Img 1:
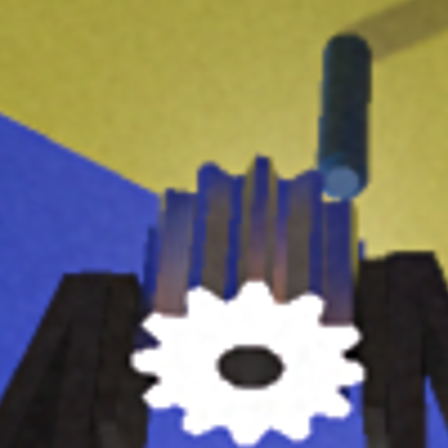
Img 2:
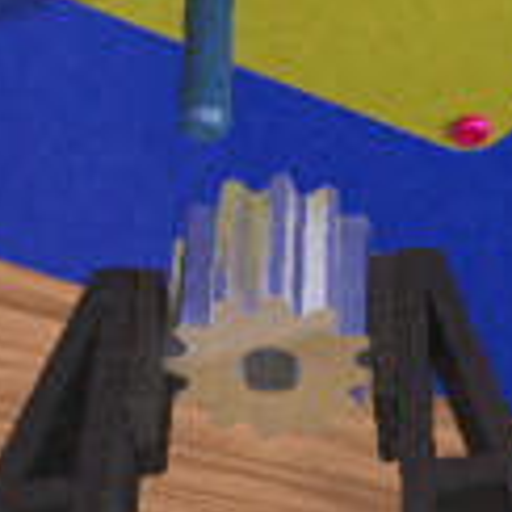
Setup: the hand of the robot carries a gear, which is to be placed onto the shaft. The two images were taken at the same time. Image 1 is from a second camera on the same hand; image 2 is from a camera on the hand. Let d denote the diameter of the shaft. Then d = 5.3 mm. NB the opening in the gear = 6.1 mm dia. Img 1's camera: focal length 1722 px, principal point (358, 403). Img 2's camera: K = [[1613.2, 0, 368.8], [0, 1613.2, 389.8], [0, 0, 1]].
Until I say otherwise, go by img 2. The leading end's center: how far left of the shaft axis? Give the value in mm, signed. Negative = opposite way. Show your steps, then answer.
Leading end at (276, 251), shaft at (203, 132)
Gap along the axis ≈ 13.6 mm
Pushed straight on, it lands at (277, 143)
Its miss has a component of 74.8 px right
Scale that way ≈ 9.9 px/mm
Offset = 74.8 / 9.9 = 7.6 mm
Answer: -7.6
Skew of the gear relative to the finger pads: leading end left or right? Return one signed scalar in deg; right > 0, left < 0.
0
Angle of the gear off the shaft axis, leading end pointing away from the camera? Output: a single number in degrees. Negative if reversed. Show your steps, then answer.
Leading end at (276, 251)
10 mm back along its center line: (272, 324)
If it were straight, that would be at (275, 336)
The difference has a component of 10.9 px towards the camera
At about 5.9 px/mm, that's 10.9 / 5.9 = 1.8 mm
Its rear end leans asin(1.8 / 10) = 10° that way, so its leading end points away from the camera
Answer: 10
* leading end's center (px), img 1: (257, 239)
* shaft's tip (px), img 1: (342, 181)
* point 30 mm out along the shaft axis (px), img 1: (335, 362)
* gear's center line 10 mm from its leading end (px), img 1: (252, 317)
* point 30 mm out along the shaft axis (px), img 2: (192, 385)
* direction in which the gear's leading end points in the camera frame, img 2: [0.00, -0.74, 0.67]
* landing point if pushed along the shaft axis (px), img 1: (265, 165)
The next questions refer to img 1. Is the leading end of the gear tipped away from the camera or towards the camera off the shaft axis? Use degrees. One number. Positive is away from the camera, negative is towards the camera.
-11
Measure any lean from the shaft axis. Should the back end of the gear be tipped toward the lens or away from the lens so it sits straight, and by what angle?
Toward the lens, 11°
